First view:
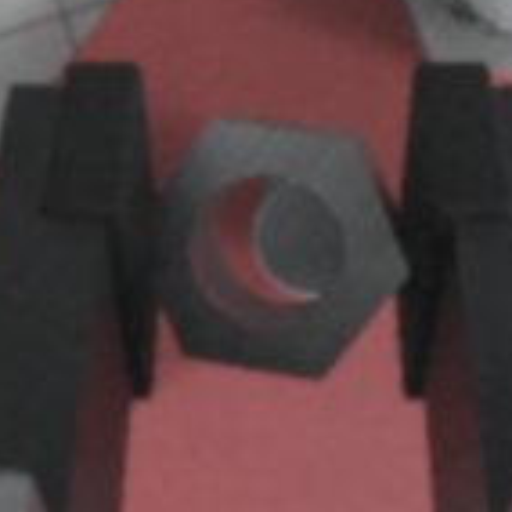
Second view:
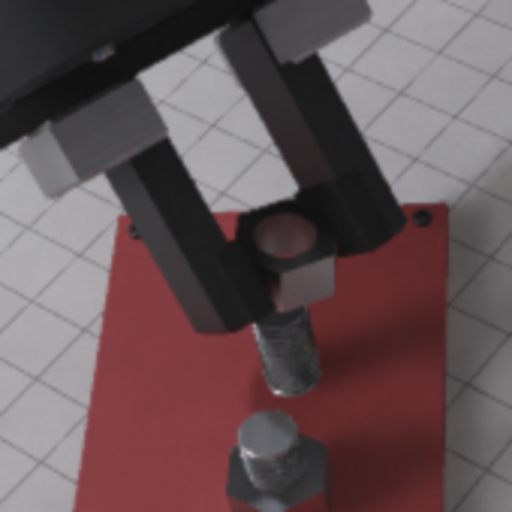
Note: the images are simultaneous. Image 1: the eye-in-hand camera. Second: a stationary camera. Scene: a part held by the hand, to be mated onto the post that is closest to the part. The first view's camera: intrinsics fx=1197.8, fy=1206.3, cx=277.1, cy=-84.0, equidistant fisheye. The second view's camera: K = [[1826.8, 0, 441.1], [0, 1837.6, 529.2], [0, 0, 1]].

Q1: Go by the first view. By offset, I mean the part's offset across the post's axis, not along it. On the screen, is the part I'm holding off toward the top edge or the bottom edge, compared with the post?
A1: top
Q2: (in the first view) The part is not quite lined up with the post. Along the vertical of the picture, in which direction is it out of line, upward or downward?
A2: Upward
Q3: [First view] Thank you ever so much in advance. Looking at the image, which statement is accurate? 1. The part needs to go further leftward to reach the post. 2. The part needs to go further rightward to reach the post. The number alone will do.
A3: 2
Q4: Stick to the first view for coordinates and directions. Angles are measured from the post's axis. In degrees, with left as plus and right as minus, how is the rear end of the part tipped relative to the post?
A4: +8°
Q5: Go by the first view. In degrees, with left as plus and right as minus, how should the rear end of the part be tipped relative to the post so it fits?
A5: -8°
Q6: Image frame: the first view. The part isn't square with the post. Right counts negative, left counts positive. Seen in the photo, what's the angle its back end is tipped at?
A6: 8°
